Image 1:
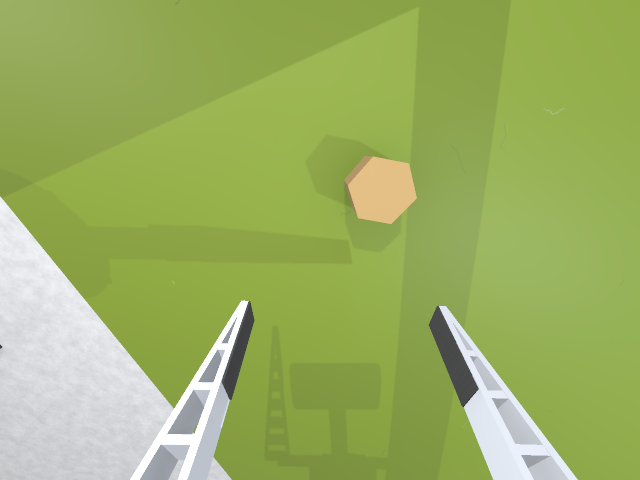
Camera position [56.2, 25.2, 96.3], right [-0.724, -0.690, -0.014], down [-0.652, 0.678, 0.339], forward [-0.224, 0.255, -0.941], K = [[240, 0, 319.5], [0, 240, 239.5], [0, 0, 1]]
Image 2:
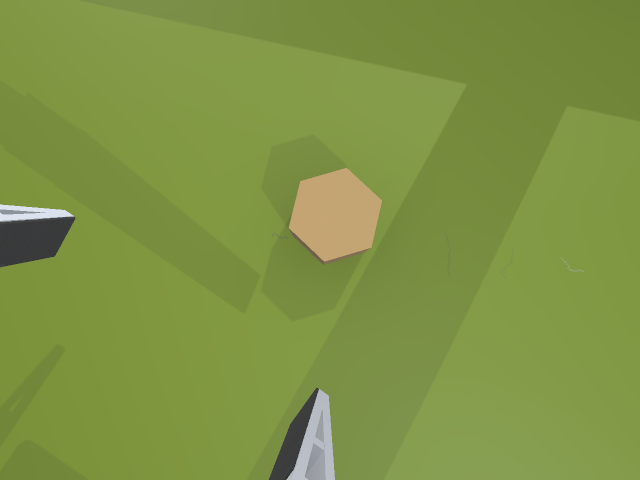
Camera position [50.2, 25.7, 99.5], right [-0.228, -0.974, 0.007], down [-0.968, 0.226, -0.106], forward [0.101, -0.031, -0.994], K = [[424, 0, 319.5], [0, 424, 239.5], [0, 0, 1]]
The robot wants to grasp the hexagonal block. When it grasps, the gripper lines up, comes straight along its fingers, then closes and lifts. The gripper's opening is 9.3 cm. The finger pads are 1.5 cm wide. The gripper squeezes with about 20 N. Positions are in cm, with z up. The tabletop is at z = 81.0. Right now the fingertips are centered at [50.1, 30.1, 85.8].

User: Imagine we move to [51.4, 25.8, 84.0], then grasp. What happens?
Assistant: The fingers miss it, and close on air.

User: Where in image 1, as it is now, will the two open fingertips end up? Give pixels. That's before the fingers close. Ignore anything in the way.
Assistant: [294, 226] and [469, 231]
